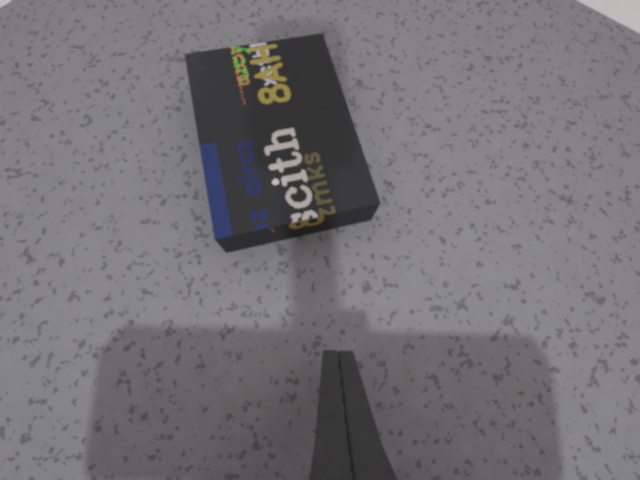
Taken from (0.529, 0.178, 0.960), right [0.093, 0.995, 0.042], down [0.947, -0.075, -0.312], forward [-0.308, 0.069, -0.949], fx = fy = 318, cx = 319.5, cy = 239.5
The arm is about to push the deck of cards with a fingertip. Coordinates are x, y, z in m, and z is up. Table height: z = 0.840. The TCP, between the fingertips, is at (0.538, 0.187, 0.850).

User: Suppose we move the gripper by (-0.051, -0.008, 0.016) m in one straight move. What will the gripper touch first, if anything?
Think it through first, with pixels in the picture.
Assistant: Path of the gripper's tip: (336, 368) to (297, 205)
Height above the table: 0.010 m to 0.026 m
Nothing is in the way.
Answer: Nothing
